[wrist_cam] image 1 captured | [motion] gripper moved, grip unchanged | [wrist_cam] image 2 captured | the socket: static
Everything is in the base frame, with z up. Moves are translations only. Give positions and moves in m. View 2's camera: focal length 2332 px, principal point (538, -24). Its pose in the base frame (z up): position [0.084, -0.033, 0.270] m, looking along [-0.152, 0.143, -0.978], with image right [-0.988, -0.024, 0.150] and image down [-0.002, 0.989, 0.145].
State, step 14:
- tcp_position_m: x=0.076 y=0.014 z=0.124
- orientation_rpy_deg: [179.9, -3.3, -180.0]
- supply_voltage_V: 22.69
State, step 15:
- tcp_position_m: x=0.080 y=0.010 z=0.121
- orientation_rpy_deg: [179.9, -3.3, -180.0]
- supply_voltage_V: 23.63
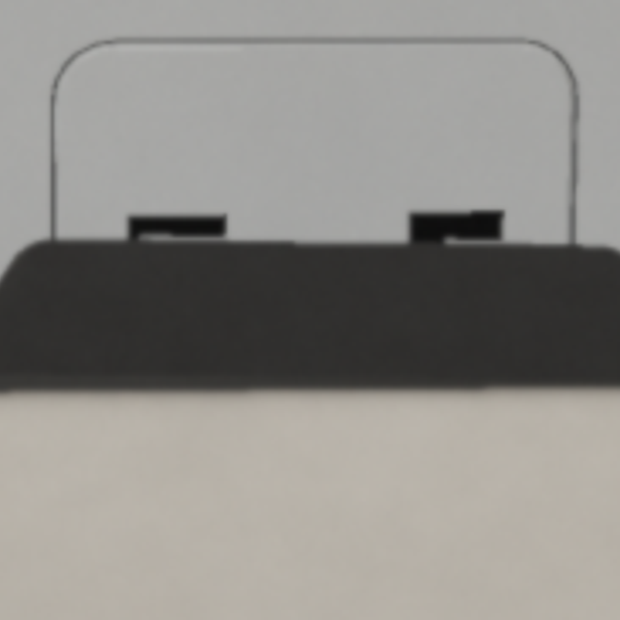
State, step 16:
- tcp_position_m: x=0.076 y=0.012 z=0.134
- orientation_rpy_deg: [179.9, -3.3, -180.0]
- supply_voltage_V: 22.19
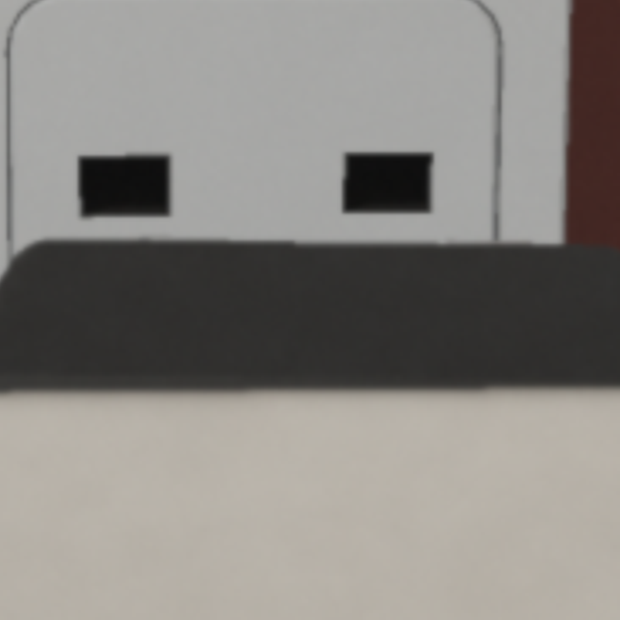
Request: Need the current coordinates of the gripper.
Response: x=0.076 y=0.012 z=0.134

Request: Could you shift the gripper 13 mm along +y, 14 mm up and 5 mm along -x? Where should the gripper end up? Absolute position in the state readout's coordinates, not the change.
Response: x=0.071 y=0.025 z=0.148
